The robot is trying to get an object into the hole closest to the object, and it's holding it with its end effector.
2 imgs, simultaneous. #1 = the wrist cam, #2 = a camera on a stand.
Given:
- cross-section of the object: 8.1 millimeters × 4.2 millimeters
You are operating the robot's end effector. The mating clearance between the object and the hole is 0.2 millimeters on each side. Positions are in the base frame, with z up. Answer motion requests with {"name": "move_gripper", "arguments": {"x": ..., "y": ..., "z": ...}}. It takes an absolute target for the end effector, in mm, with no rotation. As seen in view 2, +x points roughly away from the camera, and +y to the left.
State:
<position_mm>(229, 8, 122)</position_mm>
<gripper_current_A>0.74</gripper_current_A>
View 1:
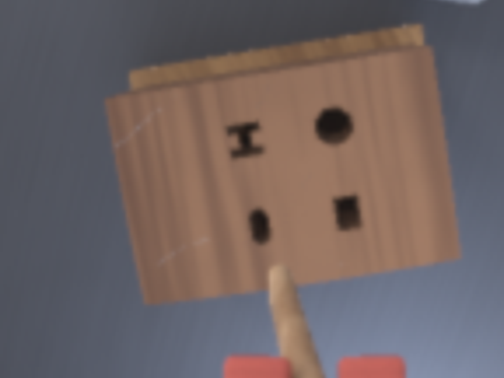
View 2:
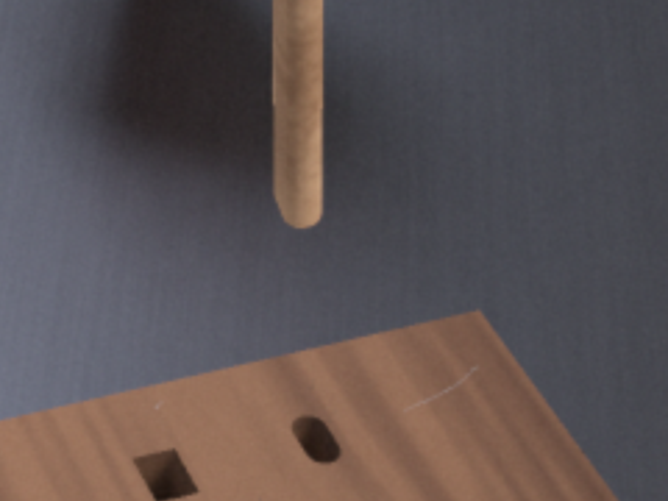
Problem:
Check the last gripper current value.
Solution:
0.74 A
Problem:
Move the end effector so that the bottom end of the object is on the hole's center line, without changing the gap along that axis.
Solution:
{"name": "move_gripper", "arguments": {"x": 228, "y": 2, "z": 122}}
